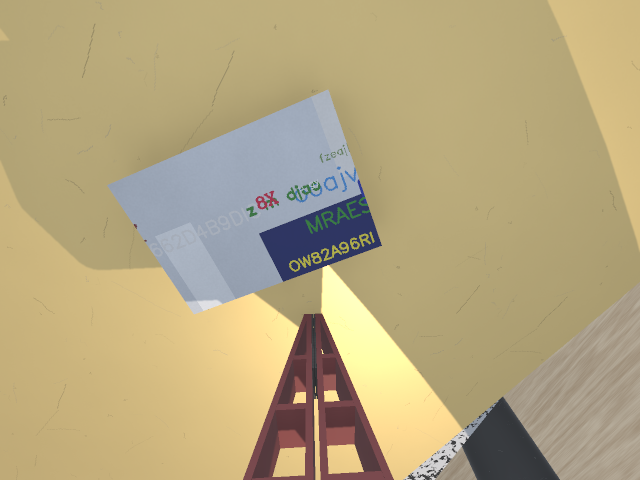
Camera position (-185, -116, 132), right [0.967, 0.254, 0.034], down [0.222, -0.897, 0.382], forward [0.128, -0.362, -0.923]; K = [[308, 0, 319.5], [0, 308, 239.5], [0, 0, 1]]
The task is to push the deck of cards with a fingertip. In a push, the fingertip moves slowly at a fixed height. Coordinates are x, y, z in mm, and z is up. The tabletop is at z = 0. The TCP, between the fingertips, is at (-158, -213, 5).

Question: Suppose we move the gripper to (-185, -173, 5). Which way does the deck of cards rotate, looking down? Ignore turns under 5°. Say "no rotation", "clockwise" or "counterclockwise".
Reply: no rotation

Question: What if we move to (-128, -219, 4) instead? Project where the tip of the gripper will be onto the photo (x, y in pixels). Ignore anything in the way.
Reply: (367, 345)
